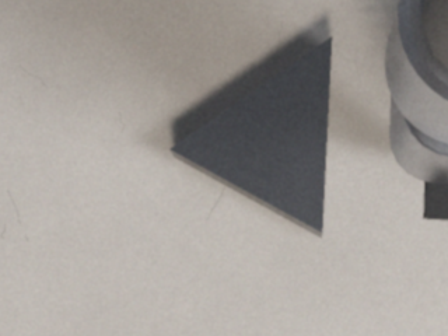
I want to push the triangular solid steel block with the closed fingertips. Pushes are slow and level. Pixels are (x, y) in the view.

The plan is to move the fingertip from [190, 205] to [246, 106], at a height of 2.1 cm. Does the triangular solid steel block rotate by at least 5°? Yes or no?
Yes
